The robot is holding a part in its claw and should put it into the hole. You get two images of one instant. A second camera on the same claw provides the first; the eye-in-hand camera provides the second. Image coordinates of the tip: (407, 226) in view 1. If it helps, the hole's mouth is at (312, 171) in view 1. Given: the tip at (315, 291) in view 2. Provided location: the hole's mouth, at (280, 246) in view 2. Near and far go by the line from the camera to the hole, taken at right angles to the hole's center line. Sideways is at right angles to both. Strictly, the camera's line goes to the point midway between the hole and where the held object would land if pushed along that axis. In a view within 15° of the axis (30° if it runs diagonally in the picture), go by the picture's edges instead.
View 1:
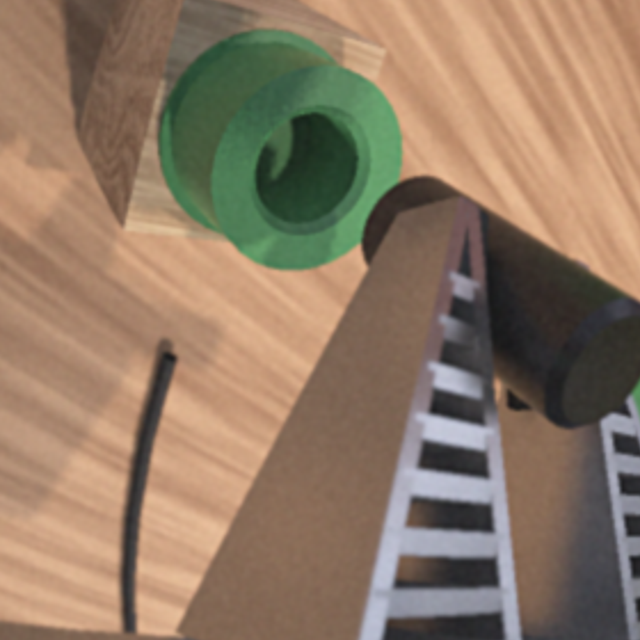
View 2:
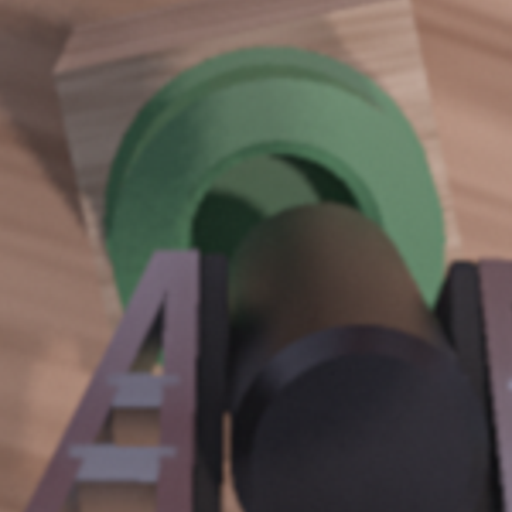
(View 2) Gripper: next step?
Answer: Move the part 1.8 mm left. Then guide it straight in.
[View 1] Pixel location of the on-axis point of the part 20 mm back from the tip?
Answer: (497, 292)
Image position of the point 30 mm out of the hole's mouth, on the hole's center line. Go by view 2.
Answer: (299, 318)
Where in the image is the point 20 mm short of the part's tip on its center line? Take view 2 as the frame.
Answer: (335, 363)
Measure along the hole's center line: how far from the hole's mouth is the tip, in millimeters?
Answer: 24.2 mm
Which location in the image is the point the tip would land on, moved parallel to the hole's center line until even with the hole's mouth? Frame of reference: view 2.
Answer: (297, 237)
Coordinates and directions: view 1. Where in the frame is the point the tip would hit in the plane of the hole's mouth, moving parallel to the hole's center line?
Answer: (323, 170)
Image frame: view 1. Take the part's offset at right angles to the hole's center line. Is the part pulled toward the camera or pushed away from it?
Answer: pushed
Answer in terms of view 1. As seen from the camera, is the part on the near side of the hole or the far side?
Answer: far
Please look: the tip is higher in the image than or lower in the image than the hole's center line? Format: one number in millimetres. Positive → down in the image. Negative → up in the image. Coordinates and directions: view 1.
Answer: -1.1
